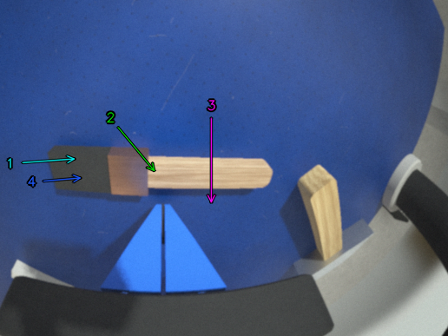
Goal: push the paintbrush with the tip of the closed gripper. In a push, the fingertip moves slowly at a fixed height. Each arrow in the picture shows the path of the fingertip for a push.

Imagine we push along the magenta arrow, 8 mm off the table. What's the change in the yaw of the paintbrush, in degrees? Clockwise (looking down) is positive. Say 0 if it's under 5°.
25
